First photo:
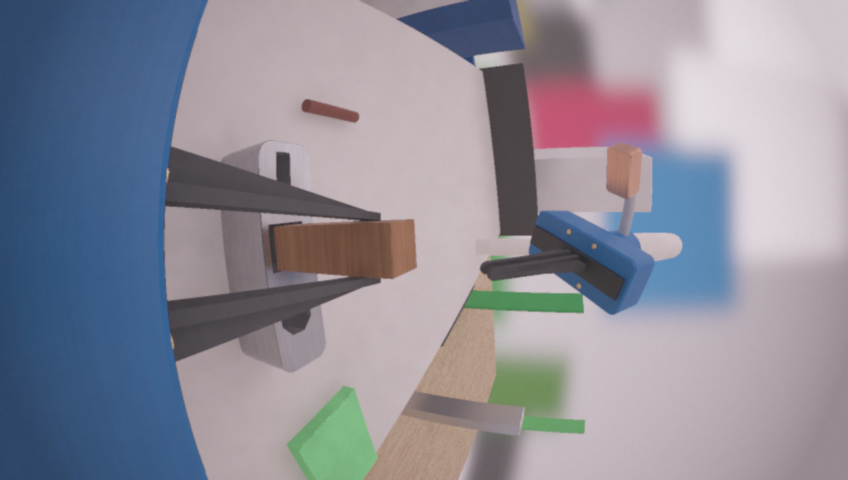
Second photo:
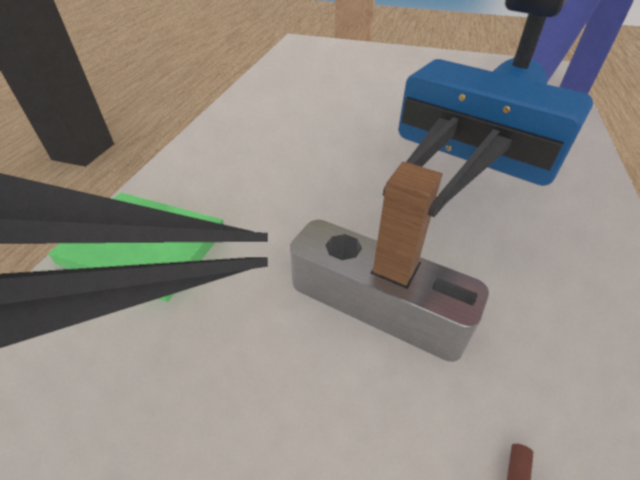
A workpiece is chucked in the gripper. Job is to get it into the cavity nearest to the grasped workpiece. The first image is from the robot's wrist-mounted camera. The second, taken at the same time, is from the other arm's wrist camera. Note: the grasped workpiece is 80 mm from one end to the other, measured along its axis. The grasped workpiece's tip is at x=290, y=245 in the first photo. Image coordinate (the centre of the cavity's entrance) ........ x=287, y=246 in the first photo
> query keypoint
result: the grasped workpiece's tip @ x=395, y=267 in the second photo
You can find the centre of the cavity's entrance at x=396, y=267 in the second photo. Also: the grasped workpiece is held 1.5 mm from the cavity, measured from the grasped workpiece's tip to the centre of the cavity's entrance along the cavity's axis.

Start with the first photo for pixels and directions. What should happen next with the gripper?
It's lined up and straight, so guide it straight in.
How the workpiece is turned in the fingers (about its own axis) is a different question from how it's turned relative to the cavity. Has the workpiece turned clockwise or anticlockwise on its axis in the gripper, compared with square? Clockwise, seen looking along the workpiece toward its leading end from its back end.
anticlockwise
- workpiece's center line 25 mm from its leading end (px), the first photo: x=319, y=246
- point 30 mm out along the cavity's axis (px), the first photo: x=323, y=246
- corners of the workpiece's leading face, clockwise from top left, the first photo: x=273, y=227, x=302, y=224, x=305, y=262, x=277, y=269
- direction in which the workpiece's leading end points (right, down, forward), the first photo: [-0.92, 0.00, 0.40]
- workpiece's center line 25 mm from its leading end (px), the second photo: x=400, y=243
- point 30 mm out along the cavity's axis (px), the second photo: x=402, y=239
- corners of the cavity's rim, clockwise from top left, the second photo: x=385, y=248, x=421, y=262, x=407, y=289, x=369, y=273
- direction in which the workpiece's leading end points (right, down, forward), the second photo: [0.00, 0.71, 0.70]
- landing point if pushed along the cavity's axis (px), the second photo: x=395, y=268
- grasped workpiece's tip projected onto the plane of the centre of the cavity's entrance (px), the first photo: x=288, y=245
